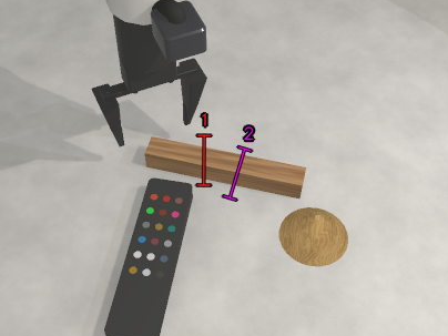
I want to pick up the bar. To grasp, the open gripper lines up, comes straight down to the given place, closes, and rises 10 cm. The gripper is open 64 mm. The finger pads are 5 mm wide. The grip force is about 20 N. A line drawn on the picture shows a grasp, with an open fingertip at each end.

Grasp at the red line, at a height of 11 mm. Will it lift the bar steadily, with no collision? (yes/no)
yes
